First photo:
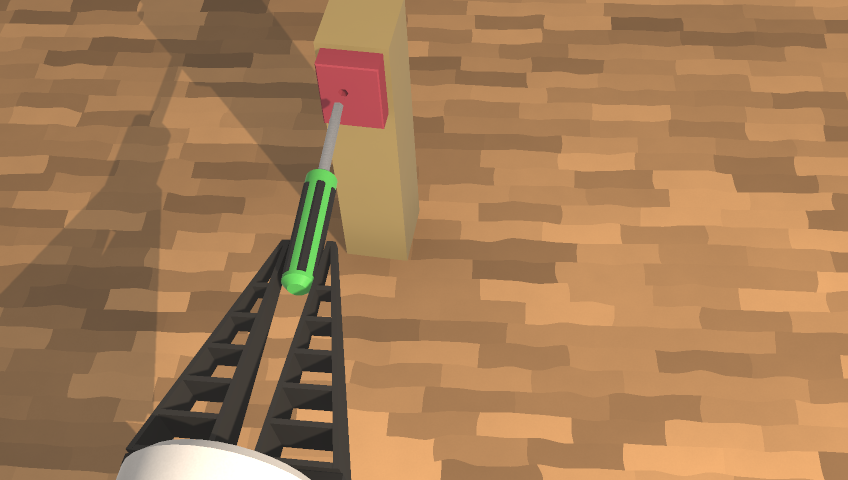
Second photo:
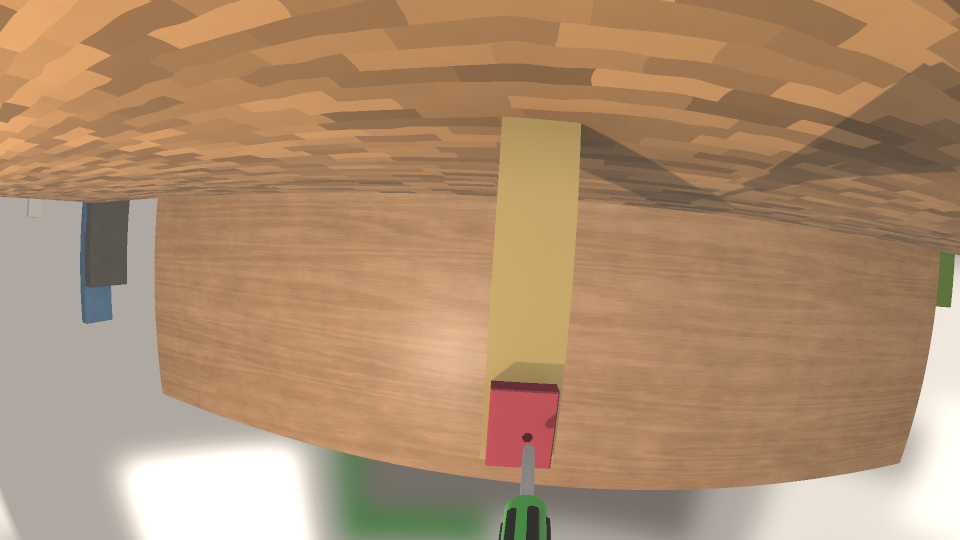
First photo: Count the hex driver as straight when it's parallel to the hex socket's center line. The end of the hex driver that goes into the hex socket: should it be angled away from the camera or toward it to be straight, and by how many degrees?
Toward the camera, 2°
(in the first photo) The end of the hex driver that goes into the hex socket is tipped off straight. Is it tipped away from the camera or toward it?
away
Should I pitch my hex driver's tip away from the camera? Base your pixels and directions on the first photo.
No.
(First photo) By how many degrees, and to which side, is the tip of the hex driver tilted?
4° to the left
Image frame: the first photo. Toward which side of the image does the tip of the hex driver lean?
Left
